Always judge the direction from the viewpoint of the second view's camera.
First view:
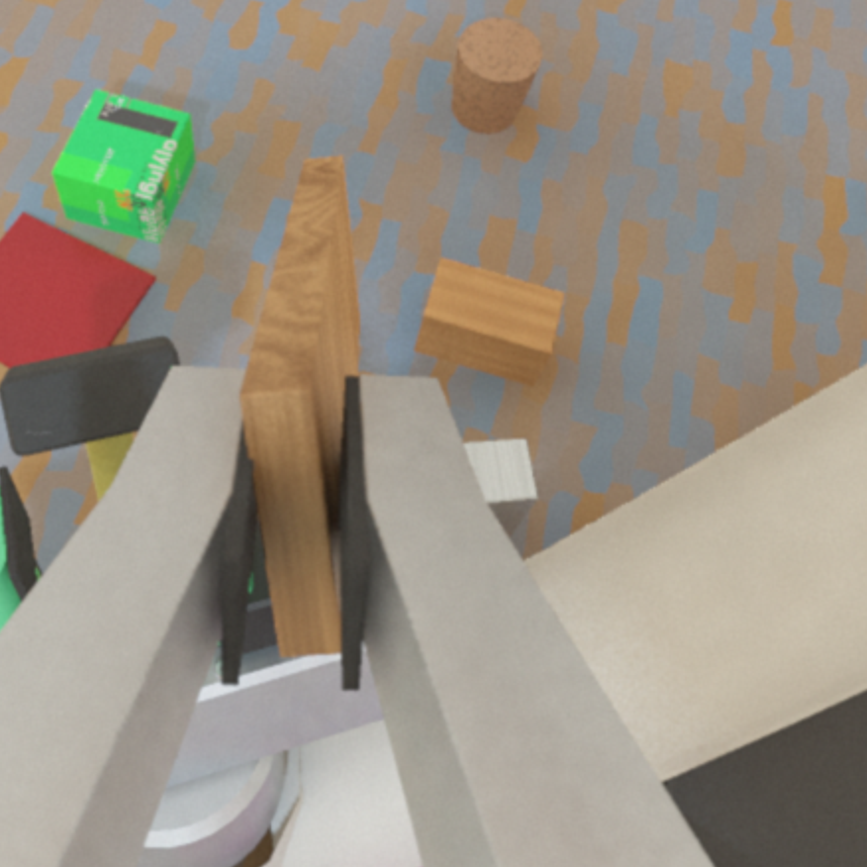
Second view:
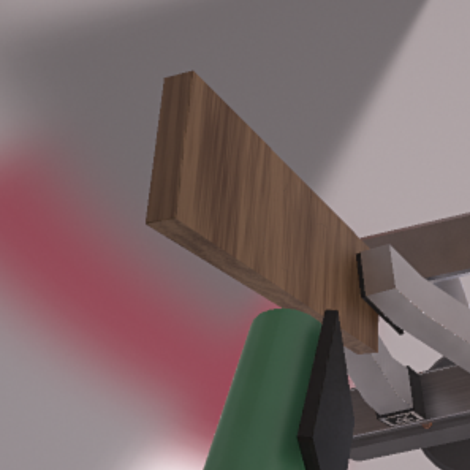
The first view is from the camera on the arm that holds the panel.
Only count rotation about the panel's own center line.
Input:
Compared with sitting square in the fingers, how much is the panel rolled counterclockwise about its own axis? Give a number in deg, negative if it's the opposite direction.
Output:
-9
